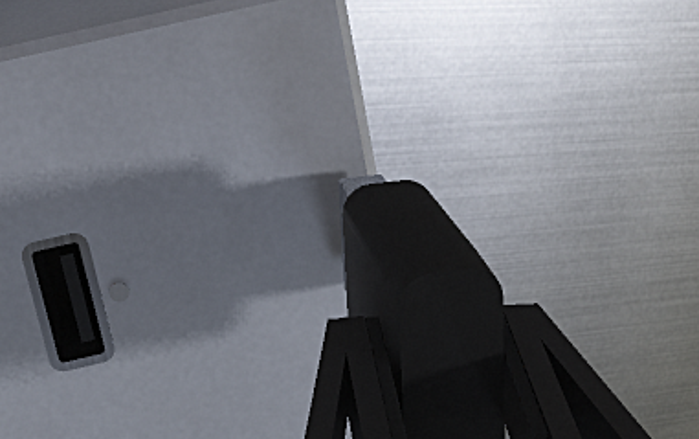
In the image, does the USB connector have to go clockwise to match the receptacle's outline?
No.
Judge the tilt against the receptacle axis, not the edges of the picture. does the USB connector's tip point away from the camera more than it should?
no
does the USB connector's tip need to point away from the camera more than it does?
yes
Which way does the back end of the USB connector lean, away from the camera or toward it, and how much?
Away from the camera, 2 degrees.
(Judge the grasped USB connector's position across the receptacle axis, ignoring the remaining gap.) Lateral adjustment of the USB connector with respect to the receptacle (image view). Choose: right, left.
Left
